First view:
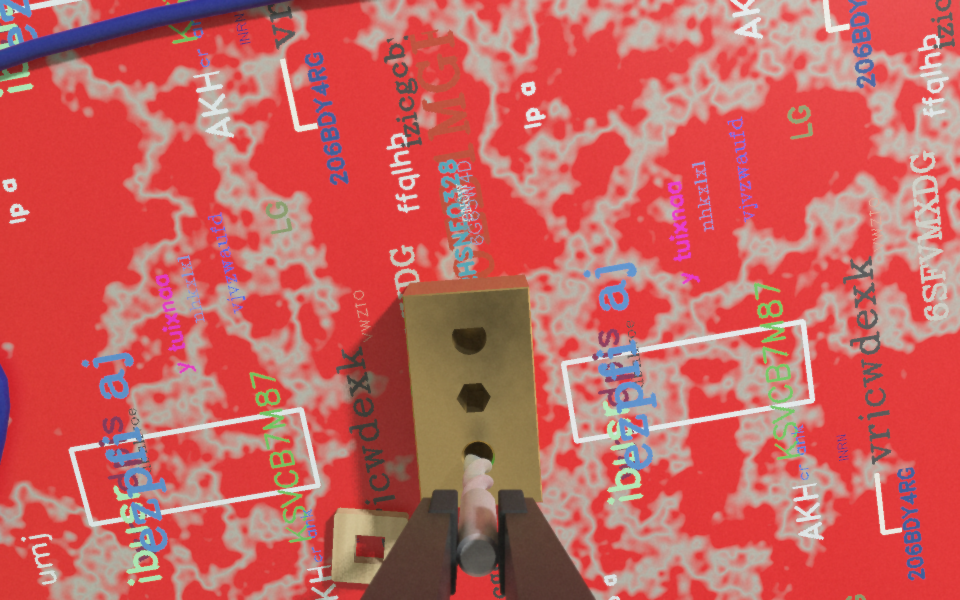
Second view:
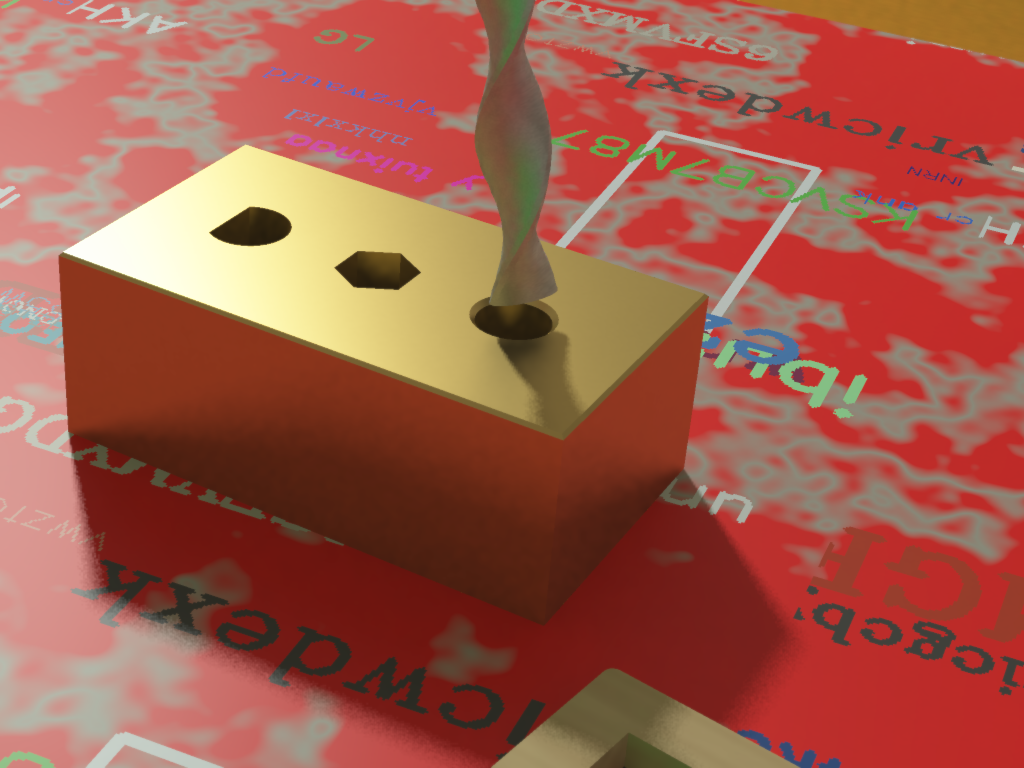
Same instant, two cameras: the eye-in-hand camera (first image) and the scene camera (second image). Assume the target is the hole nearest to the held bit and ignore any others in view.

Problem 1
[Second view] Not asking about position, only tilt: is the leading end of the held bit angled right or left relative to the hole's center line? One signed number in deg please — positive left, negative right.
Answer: -8
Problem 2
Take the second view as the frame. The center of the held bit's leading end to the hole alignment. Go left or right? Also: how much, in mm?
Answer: left, 1 mm
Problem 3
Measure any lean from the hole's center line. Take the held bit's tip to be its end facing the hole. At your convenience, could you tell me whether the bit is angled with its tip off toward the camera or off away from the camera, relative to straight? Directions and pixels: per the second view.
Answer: Toward
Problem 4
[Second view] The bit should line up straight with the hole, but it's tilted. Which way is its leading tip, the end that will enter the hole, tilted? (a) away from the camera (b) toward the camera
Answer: b
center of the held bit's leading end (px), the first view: (477, 463)
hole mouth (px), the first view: (478, 456)
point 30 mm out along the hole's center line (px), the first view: (477, 493)
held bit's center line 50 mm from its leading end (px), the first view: (477, 502)
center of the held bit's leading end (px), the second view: (523, 296)
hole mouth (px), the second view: (514, 316)
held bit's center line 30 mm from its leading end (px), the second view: (507, 56)
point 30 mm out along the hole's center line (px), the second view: (533, 89)
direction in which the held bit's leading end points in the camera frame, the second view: [0.06, 0.89, 0.45]
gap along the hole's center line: 3 mm
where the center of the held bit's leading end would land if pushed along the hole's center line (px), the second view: (521, 320)
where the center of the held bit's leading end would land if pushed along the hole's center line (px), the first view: (477, 459)
